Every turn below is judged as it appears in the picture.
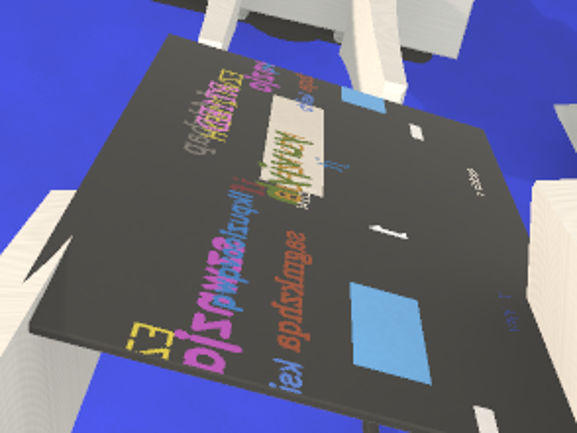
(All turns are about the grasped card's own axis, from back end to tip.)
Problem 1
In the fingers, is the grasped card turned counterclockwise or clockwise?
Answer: Clockwise
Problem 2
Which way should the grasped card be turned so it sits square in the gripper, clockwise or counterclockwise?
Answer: Counterclockwise
